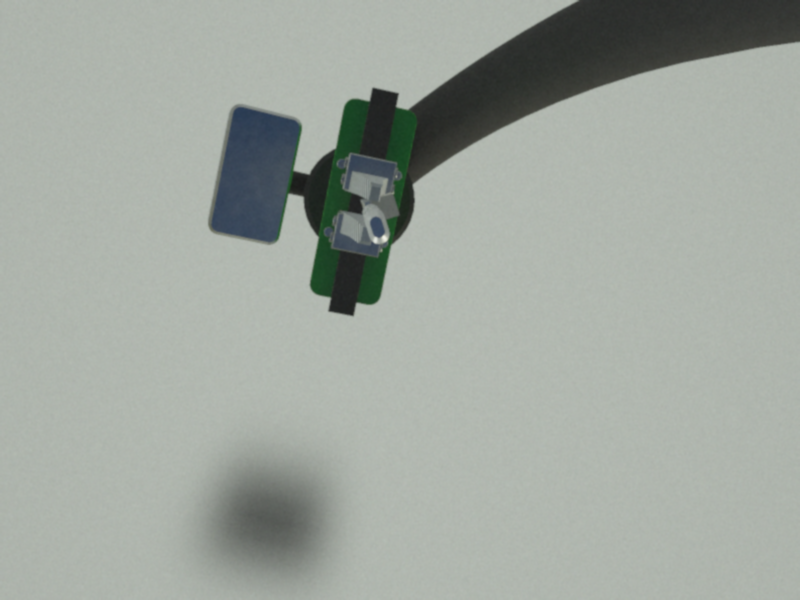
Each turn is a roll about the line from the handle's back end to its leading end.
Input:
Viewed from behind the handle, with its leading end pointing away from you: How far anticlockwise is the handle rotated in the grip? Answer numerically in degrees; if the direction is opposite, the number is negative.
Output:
-29
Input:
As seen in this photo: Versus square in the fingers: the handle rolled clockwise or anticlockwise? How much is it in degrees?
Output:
29° anticlockwise
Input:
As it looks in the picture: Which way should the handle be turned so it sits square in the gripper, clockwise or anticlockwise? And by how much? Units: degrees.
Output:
29° clockwise
